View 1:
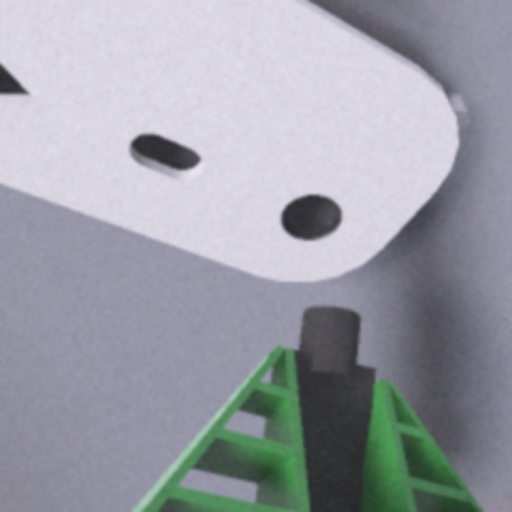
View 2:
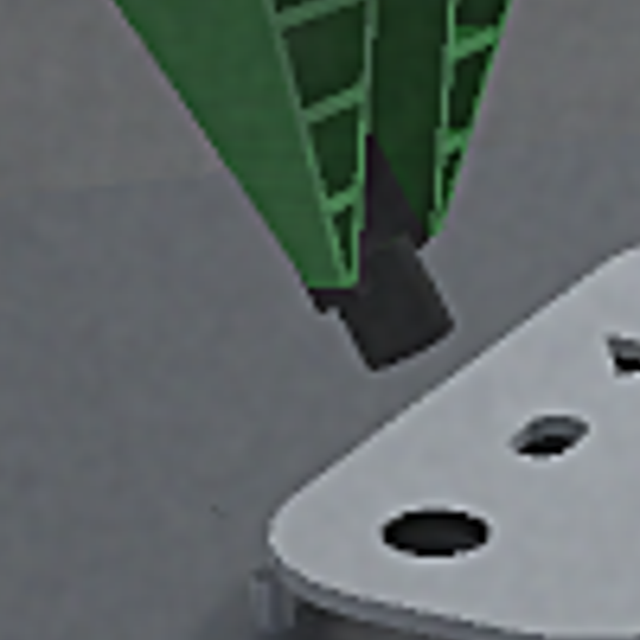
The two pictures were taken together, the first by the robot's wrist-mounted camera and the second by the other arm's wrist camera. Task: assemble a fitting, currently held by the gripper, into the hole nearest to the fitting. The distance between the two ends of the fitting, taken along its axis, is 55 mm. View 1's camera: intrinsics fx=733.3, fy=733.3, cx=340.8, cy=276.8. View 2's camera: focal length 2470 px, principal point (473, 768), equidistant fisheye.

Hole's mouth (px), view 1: (311, 218)
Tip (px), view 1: (332, 313)
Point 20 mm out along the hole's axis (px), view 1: (321, 290)
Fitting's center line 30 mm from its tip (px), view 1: (314, 481)
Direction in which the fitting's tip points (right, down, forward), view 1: [0.10, -0.94, 0.32]
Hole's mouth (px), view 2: (434, 532)
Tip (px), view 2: (411, 347)
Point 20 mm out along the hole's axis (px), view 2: (433, 371)
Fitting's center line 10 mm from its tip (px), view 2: (370, 268)
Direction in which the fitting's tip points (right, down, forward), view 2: [0.44, 0.83, 0.33]
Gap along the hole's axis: 23.5 mm
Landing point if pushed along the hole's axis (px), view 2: (413, 540)
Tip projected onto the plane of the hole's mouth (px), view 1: (319, 227)

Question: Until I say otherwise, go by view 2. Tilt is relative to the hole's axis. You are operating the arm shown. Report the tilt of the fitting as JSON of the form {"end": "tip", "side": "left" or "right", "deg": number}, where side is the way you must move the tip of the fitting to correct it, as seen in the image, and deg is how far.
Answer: {"end": "tip", "side": "left", "deg": 26}

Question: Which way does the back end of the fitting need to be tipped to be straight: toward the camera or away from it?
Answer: The back end needs to be tipped toward the camera.

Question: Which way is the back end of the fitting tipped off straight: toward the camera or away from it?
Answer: The back end is tipped away from the camera.

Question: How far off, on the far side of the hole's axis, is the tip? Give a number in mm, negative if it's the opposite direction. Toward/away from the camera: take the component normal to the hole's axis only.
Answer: -1.9

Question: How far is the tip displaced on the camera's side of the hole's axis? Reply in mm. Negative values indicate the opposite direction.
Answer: 1.9
